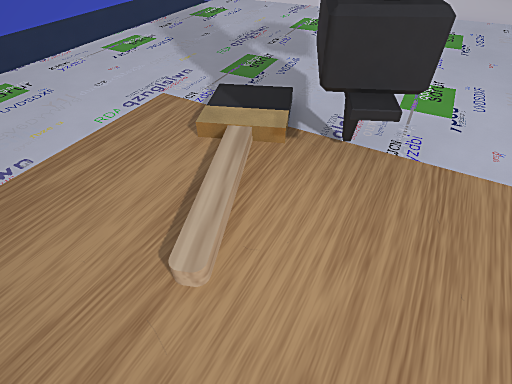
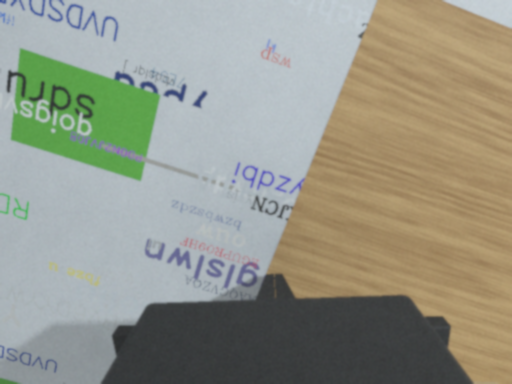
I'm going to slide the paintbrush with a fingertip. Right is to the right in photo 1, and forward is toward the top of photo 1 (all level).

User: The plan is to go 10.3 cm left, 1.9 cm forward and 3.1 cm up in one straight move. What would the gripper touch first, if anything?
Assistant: Nothing
